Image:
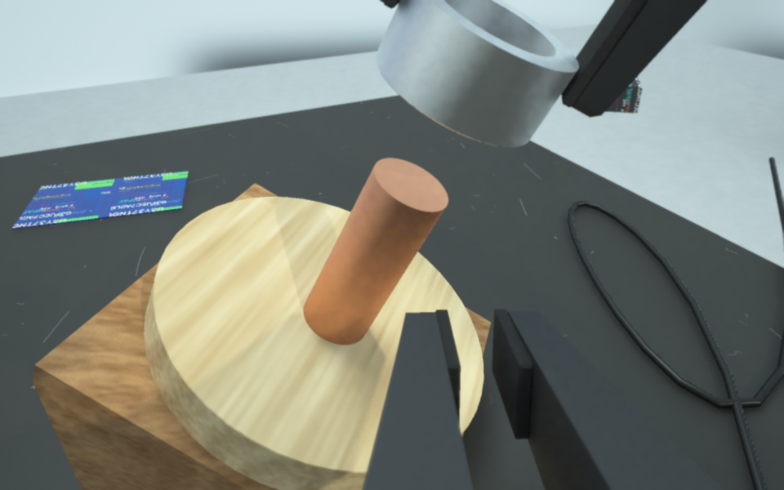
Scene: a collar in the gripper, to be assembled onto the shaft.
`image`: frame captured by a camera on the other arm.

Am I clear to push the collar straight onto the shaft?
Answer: Yes. It's lined up and straight, so guide it straight on.
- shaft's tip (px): (411, 183)
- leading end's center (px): (455, 94)
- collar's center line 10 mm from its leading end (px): (477, 54)
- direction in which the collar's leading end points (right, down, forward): [-0.42, 0.71, 0.57]
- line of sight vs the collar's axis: 71 degrees
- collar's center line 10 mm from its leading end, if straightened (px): (477, 54)
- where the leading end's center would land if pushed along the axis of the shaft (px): (408, 177)
